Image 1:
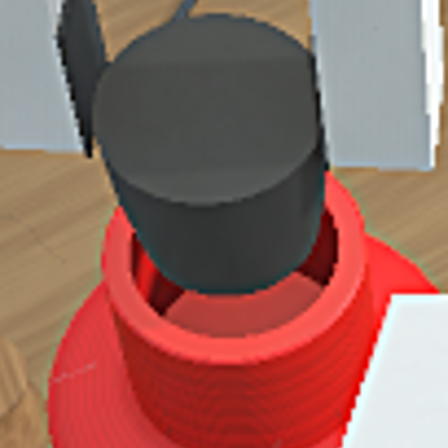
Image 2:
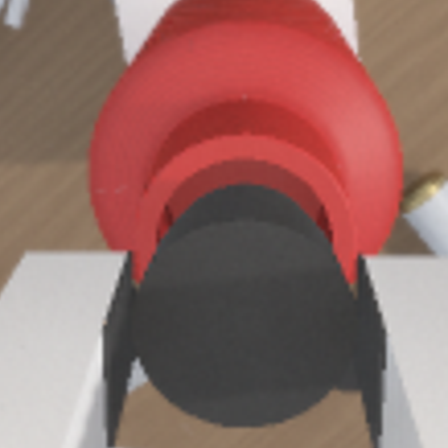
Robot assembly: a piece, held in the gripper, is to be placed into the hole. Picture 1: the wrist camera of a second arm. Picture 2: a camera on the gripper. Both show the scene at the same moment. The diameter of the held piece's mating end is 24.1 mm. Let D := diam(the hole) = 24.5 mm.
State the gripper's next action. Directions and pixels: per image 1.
It's lined up and straight, so push it straight in.
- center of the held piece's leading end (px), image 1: (230, 222)
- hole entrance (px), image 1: (234, 249)
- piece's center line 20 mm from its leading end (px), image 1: (212, 121)
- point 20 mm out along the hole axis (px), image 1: (216, 151)
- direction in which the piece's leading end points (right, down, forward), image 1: [-0.04, 0.54, 0.84]
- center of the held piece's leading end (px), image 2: (244, 257)
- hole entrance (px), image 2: (244, 244)
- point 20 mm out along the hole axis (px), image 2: (243, 300)
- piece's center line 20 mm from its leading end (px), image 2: (244, 318)
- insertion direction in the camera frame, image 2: [0.01, -0.34, 0.94]
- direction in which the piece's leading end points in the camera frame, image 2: [0.01, -0.34, 0.94]
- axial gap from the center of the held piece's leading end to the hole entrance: 5.6 mm
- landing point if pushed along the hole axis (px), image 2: (244, 243)
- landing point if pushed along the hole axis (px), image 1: (235, 248)
